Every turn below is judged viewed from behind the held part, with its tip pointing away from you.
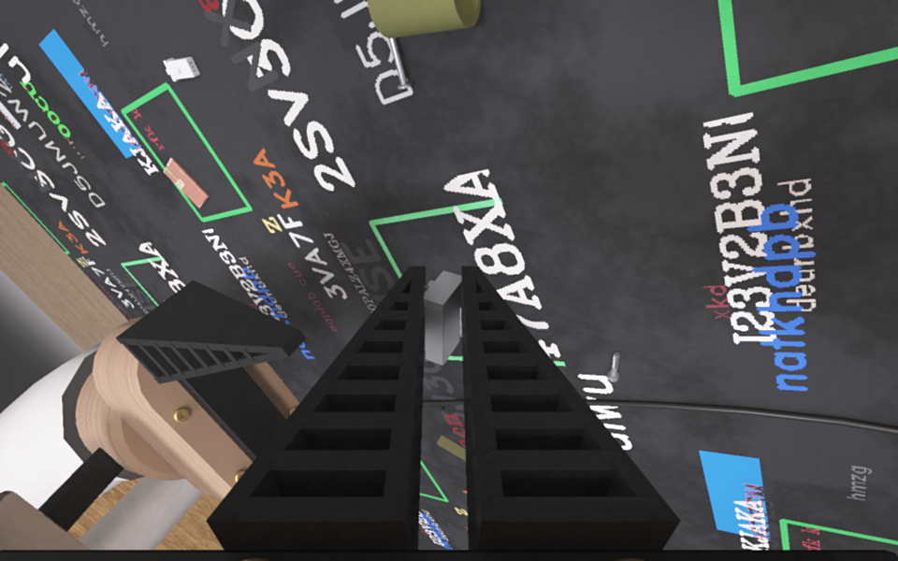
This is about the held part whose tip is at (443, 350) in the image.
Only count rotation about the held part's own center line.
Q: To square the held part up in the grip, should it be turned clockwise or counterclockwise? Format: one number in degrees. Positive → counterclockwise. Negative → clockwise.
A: 26
